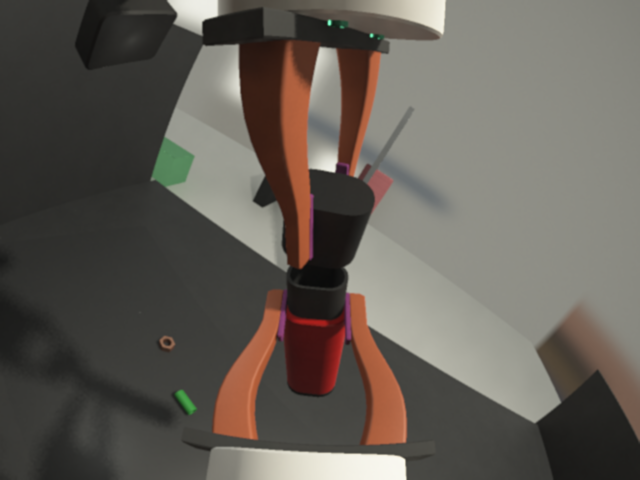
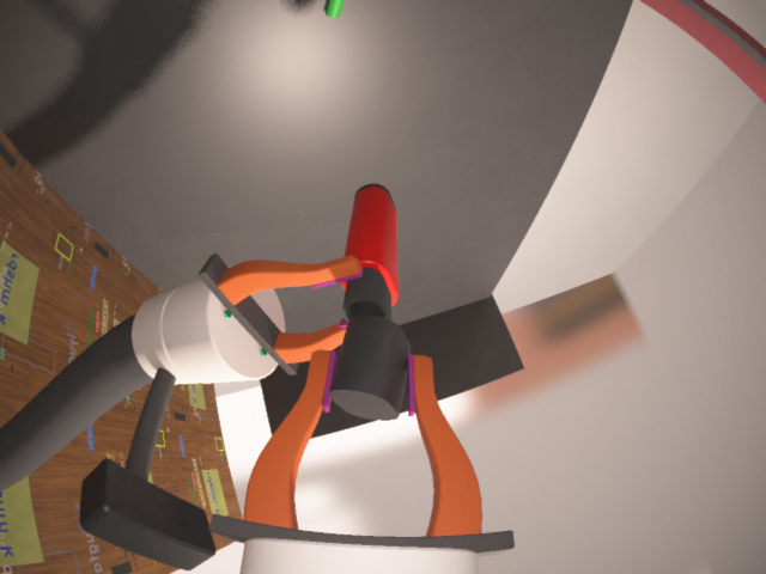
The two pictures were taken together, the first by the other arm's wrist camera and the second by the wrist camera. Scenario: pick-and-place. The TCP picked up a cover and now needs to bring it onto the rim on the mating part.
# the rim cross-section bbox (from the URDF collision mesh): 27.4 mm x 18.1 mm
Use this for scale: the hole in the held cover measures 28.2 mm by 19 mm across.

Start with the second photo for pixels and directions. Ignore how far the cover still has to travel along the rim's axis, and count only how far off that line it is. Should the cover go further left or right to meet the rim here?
left
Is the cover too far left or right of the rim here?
right
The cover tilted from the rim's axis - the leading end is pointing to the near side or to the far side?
Near side
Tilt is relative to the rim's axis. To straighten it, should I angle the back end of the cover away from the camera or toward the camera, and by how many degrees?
Toward the camera, 11 degrees
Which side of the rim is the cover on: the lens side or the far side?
the lens side
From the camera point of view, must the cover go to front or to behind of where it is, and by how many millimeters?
To behind, 3 mm
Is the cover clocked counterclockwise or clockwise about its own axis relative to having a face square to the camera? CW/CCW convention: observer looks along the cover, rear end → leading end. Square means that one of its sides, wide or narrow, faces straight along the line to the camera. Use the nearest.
Counterclockwise
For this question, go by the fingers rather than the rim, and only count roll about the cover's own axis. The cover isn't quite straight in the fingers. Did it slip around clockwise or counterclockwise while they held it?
It slipped around counterclockwise, 22 degrees.
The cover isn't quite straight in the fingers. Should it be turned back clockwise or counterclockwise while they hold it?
It should be turned back clockwise, 22 degrees.
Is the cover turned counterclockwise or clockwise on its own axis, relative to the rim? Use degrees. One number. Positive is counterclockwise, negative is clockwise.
0
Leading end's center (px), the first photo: (318, 245)
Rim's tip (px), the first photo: (317, 274)
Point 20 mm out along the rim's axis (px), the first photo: (319, 237)
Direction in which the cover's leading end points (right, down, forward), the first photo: [-0.13, 0.64, 0.76]
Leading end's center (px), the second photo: (379, 337)
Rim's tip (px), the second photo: (367, 320)
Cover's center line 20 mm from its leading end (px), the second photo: (370, 381)
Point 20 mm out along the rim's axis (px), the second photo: (364, 356)
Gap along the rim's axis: 1.2 cm
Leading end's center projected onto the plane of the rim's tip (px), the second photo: (380, 316)
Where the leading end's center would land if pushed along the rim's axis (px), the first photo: (317, 265)
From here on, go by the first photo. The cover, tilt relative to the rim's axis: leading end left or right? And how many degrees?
6 deg left
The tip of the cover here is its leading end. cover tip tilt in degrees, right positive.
-6
